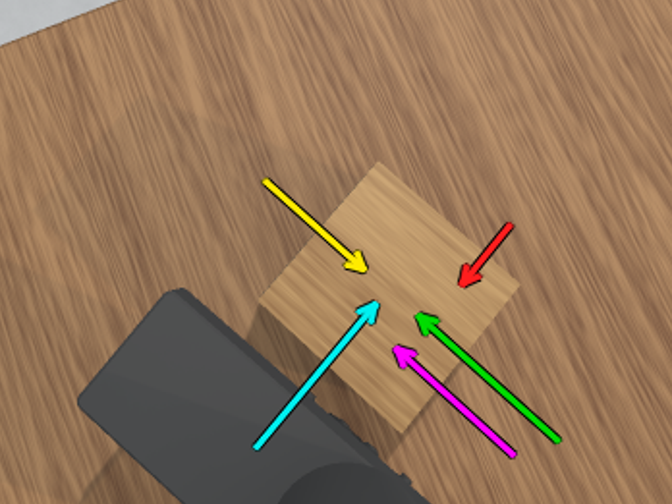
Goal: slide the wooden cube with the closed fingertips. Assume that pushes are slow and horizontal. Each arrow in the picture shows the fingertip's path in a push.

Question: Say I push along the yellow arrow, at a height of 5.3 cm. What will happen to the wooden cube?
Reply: It slides along with almost no turn.
